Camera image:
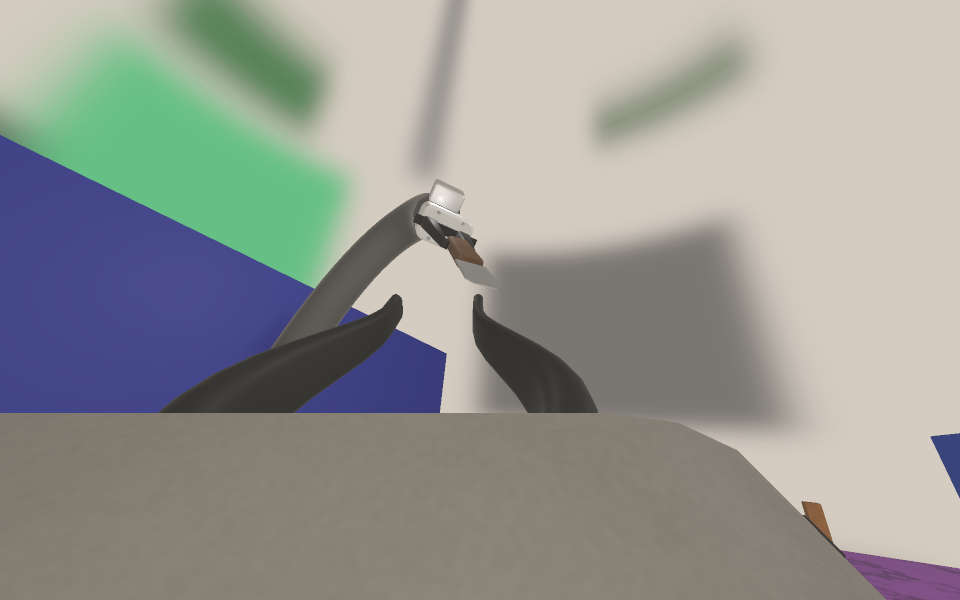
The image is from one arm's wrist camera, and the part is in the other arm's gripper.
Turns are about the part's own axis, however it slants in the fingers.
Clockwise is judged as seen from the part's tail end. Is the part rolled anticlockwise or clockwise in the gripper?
Clockwise
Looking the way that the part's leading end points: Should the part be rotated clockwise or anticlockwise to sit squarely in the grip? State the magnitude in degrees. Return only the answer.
7 degrees anticlockwise
